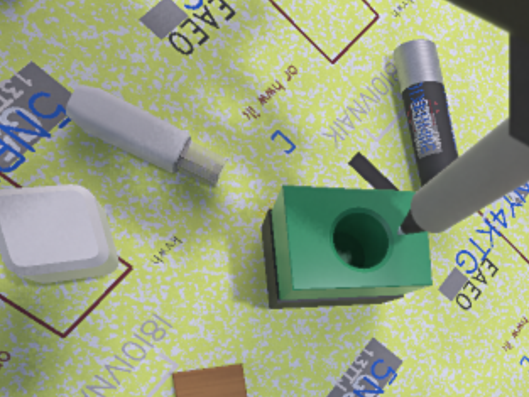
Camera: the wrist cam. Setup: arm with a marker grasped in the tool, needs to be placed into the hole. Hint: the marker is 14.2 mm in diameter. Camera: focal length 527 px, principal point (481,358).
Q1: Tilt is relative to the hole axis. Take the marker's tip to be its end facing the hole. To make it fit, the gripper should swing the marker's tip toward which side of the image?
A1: Right

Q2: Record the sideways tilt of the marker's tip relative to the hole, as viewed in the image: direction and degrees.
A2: Left, 3°

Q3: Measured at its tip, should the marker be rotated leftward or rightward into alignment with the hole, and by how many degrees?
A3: Rightward, 3°

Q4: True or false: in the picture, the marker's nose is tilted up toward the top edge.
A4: False

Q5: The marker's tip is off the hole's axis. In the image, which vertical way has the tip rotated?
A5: Down

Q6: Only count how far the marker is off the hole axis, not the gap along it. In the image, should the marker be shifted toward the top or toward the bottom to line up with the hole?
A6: Toward the bottom

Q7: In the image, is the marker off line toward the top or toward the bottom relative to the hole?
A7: Toward the top

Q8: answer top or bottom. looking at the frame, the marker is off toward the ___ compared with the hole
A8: top

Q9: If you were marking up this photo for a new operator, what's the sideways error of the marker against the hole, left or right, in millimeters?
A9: Right, 12.4 mm

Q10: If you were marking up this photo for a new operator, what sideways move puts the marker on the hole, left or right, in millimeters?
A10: Left, 12.4 mm
